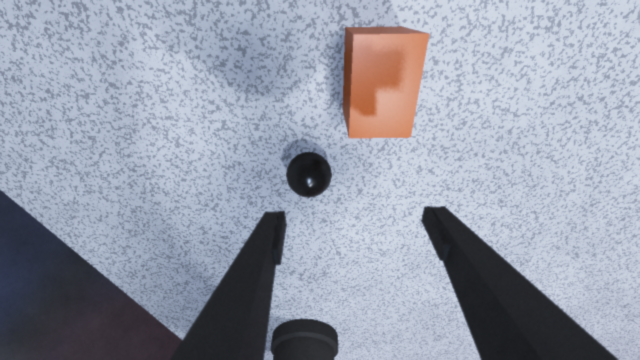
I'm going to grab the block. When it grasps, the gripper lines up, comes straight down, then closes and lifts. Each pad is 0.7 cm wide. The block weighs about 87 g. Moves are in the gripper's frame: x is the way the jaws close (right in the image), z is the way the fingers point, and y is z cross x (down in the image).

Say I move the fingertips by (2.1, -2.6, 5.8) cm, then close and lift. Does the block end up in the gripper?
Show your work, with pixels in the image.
Open fingertips: (334, 100) and (437, 96)
Their height above the table: 5.9 cm
Way in: clear.
Between the pads: nothing. They close 0.7 cm short of it.
Answer: No.
